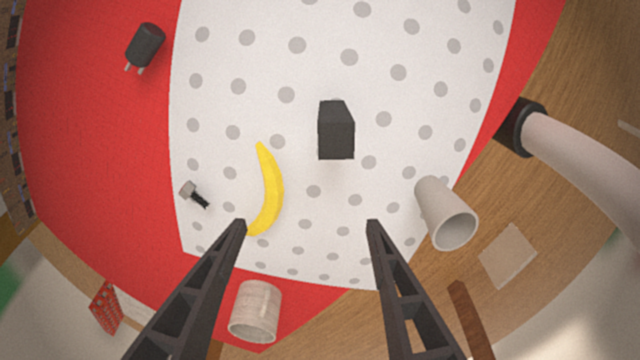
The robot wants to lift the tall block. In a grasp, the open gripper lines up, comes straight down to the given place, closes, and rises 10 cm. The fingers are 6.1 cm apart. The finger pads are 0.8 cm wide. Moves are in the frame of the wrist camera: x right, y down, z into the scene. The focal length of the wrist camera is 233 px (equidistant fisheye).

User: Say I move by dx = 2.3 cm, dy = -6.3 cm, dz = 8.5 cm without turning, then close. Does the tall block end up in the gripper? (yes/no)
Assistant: yes

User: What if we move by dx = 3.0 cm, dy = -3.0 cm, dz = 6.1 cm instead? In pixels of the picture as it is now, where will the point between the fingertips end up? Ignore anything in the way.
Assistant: (349, 170)

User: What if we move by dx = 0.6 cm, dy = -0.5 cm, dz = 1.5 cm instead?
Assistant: (316, 211)
